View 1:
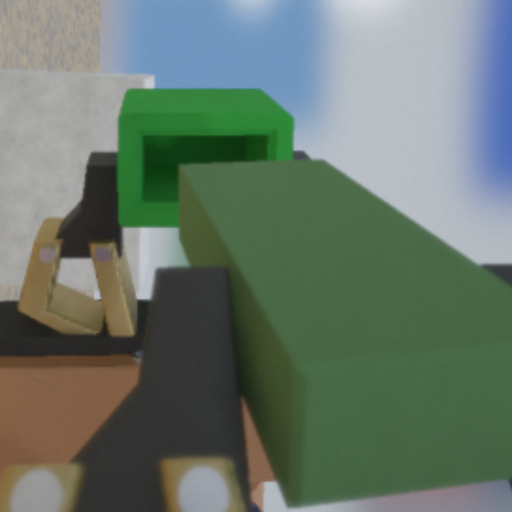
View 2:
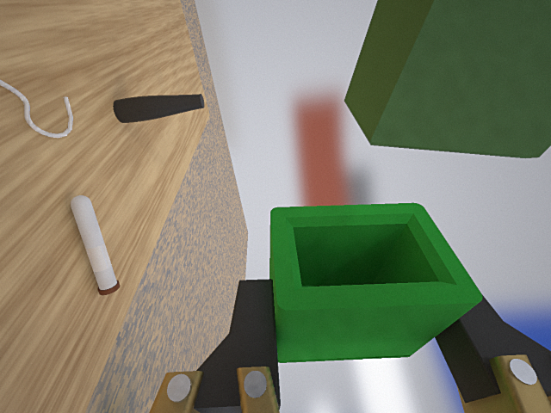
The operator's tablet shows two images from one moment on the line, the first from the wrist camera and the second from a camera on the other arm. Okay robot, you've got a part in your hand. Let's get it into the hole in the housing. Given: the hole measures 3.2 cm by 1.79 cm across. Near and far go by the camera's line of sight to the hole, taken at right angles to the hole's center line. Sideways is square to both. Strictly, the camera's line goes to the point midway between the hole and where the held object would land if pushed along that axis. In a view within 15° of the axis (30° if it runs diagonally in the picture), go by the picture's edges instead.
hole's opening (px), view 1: [205, 171]
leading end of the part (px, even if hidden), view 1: [249, 196]
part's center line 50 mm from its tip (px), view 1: [373, 344]
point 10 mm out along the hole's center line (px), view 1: [209, 184]
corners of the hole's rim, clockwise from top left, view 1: [141, 137], [269, 136], [267, 204], [142, 205]
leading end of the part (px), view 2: [430, 131]
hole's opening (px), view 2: [361, 247]
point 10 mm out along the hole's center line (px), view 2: [373, 220]
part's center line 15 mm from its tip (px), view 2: [490, 35]
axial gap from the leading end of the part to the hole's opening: 29 mm
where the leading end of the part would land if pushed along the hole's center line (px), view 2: [380, 234]
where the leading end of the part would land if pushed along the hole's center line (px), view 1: [230, 156]
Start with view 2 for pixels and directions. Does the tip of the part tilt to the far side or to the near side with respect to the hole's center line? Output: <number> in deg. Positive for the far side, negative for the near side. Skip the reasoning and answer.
-4
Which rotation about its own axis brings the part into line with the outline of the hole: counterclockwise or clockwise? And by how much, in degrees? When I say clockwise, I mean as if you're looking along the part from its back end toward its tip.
0°
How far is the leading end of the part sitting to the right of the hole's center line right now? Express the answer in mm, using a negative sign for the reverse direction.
3
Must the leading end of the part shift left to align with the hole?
yes
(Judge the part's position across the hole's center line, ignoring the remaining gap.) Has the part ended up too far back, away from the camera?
Yes
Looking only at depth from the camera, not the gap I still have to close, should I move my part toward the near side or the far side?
Toward the near side.
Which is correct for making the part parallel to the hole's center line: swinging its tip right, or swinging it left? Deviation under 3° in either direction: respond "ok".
right
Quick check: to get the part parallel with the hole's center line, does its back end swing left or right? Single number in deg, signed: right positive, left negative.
-6
